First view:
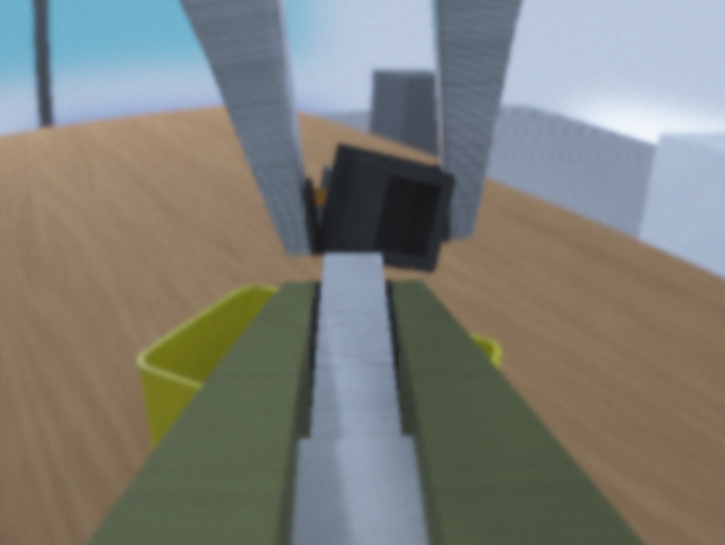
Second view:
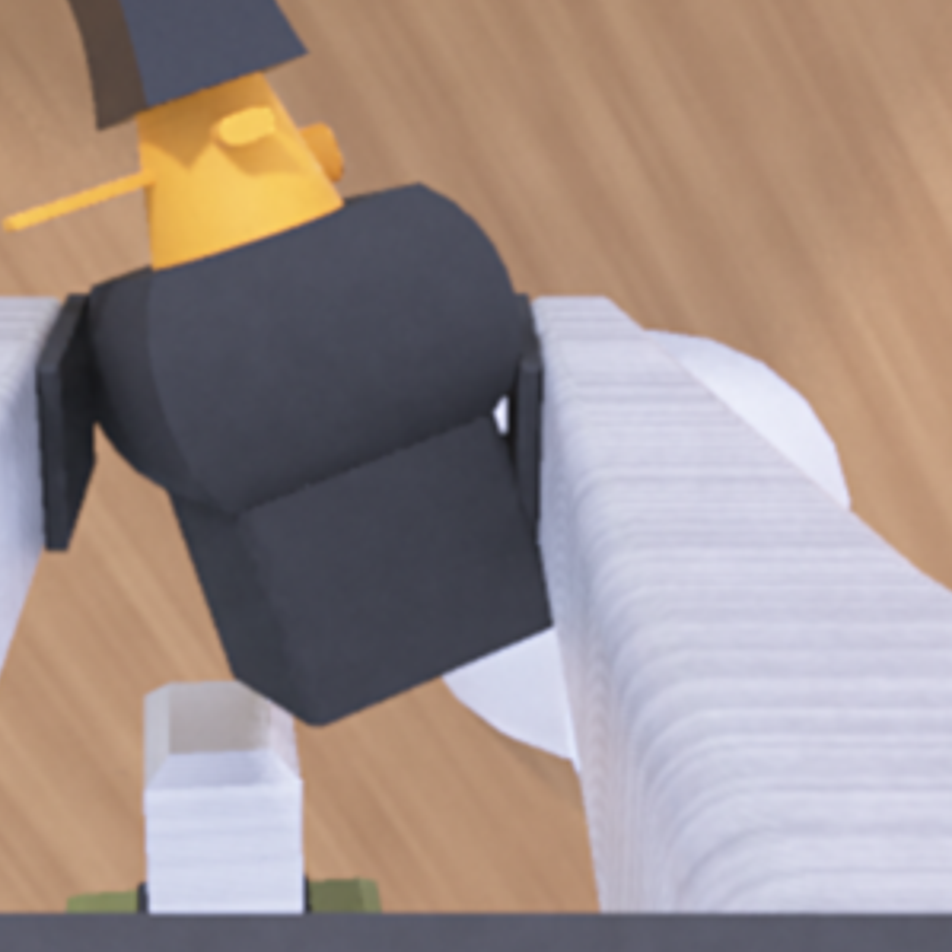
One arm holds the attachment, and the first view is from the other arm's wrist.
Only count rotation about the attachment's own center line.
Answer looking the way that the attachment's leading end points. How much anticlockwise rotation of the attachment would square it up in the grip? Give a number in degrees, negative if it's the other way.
-19
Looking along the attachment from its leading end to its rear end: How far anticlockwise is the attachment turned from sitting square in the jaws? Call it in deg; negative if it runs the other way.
-19
